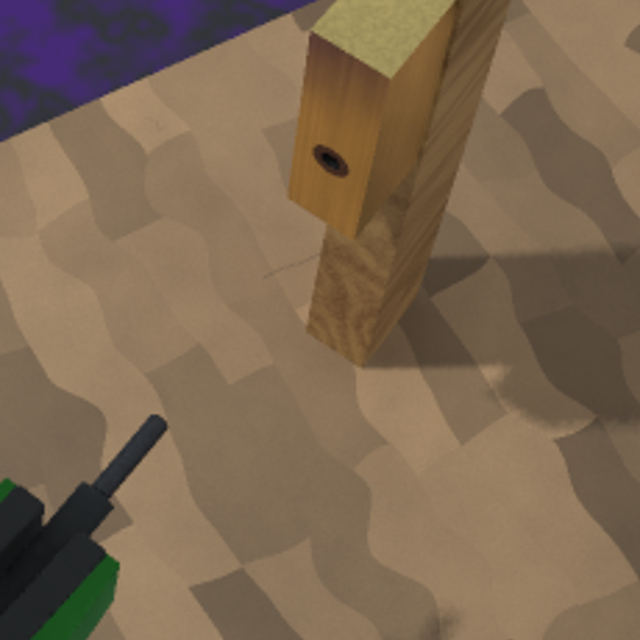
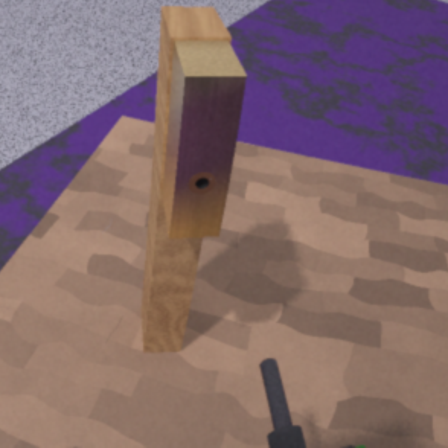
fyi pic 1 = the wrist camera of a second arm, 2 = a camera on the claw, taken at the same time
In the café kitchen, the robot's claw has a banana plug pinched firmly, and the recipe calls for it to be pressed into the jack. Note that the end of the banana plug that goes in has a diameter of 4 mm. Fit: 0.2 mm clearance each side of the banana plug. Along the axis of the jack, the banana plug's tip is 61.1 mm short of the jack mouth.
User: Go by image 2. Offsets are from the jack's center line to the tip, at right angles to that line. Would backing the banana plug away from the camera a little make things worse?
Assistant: Yes
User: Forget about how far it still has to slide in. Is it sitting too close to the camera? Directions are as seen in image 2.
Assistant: No
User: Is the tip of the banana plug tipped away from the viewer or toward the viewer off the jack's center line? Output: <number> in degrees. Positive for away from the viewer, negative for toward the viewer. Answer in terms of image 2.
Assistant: 0
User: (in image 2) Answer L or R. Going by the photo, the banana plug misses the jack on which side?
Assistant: R
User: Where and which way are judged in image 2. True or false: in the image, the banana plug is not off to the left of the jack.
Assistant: True
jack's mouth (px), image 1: (330, 161)
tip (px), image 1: (161, 419)
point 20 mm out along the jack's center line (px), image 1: (270, 234)
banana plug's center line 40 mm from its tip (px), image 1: (16, 590)
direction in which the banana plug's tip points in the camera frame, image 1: [0.60, -0.65, 0.46]
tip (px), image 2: (267, 361)
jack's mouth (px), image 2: (202, 183)
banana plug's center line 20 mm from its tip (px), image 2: (286, 441)
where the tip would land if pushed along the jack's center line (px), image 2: (221, 187)
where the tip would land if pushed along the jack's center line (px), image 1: (355, 183)
